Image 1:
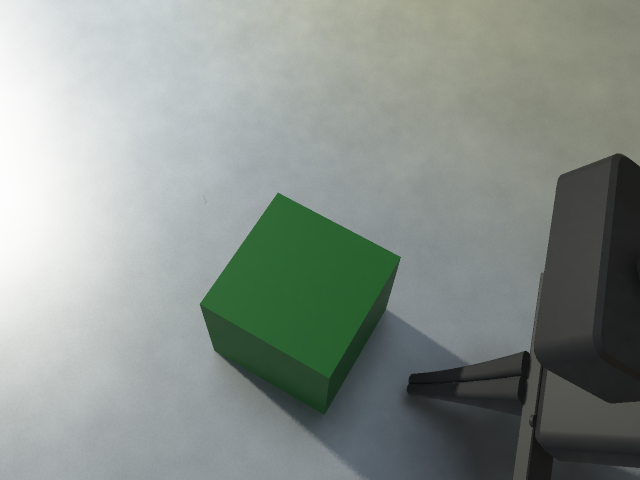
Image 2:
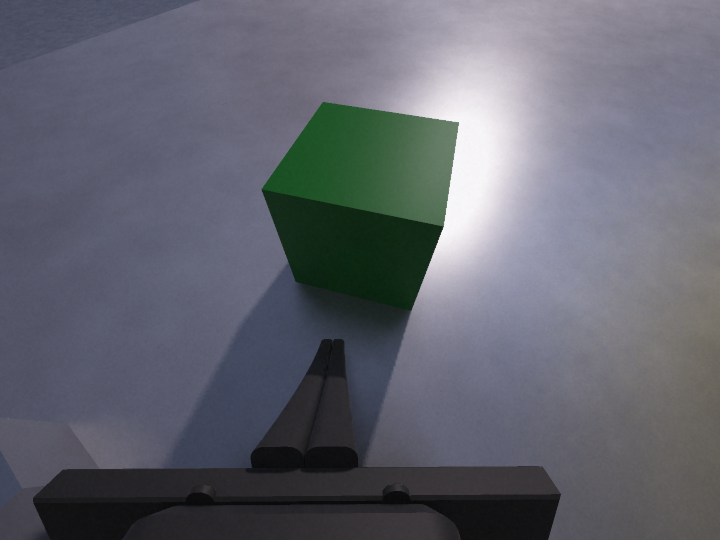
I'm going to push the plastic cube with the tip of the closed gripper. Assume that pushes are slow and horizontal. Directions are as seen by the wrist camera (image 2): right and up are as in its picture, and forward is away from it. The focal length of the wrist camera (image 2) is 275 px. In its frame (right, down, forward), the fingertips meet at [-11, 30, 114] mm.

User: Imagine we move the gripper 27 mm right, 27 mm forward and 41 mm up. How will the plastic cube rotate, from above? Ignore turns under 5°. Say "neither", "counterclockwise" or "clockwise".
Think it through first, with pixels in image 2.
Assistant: The push goes from [333, 342] to [391, 248].
In image 2, it goes mostly up.
The center of mass is at [368, 210]. Projected to the push's height, it's at [367, 240].
The push's line passes right of the center of mass.
Pushing up, right of the center of mass, turns it counterclockwise.
Answer: counterclockwise

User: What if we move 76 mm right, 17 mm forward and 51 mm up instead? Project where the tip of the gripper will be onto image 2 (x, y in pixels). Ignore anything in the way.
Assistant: [495, 225]

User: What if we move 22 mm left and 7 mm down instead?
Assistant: [279, 359]

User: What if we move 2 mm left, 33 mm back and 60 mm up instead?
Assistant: [316, 167]
